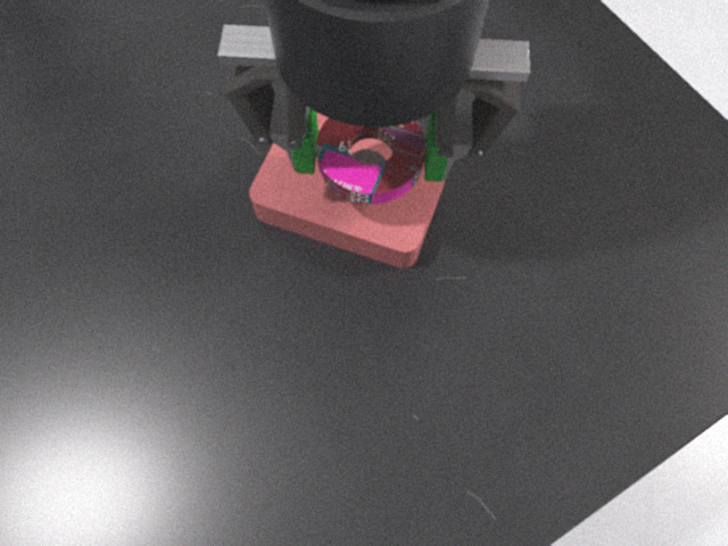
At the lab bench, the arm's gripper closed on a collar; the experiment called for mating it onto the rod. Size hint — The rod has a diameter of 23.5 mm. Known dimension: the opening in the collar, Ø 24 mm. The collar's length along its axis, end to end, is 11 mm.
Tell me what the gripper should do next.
Shift the collar 2.3 mm left. Then guide it straight on.
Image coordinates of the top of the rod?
(366, 164)
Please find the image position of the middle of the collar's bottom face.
(370, 157)
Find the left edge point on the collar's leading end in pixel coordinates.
(317, 156)
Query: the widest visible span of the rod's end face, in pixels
36 px
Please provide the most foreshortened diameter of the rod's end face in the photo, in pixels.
30 px
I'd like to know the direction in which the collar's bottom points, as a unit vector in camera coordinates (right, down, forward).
[-0.01, 0.38, 0.93]
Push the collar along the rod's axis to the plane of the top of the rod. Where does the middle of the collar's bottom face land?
(370, 164)
